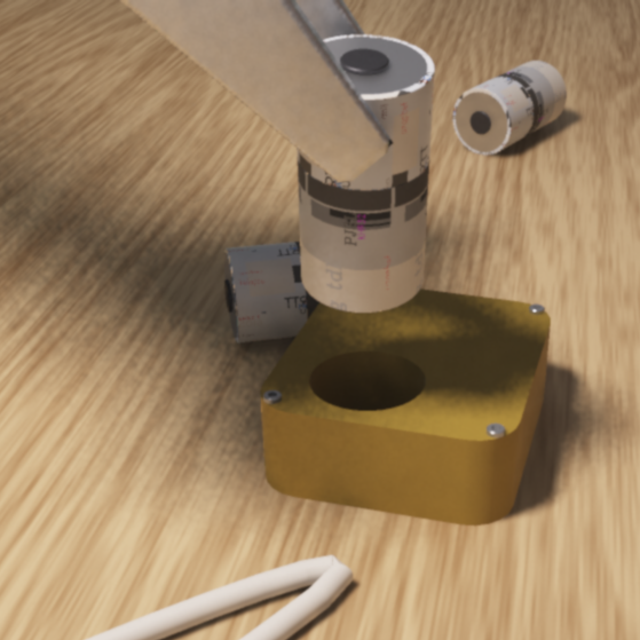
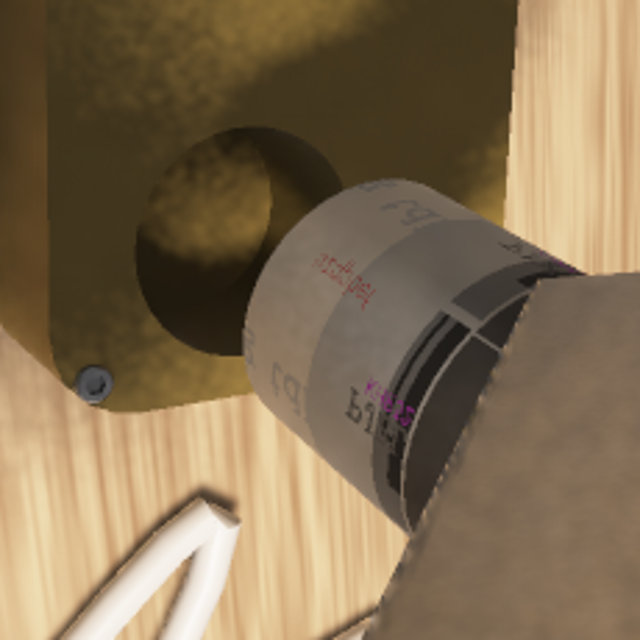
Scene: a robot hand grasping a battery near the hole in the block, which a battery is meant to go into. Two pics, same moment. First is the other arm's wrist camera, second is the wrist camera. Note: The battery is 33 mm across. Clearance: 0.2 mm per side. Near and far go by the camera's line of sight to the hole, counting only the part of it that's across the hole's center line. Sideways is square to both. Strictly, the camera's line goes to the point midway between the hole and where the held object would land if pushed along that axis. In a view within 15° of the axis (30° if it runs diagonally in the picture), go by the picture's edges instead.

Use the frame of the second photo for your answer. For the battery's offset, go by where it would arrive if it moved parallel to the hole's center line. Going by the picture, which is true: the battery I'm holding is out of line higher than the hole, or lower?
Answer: lower
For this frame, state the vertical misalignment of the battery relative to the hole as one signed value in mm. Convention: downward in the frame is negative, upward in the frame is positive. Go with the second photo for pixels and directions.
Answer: -1 mm
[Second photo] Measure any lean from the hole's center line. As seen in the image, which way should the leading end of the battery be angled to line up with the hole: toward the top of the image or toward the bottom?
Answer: bottom
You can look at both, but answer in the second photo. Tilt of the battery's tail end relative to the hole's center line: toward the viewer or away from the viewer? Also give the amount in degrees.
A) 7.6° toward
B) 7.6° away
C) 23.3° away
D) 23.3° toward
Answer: B
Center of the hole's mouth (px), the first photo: (367,379)
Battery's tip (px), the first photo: (362,276)
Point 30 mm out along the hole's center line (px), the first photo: (367,285)
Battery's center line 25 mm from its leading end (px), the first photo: (363,196)
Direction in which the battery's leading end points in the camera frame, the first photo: [-0.04, 0.73, 0.68]
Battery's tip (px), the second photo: (364,307)
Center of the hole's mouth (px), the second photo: (249,243)
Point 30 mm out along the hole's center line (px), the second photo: (359,293)
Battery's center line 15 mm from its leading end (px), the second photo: (439,360)
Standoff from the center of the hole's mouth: 33 mm
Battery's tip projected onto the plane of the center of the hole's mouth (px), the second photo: (242,249)
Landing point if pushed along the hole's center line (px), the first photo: (363,380)
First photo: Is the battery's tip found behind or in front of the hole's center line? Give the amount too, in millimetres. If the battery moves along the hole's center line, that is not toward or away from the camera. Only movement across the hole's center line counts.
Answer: In front, 1 mm
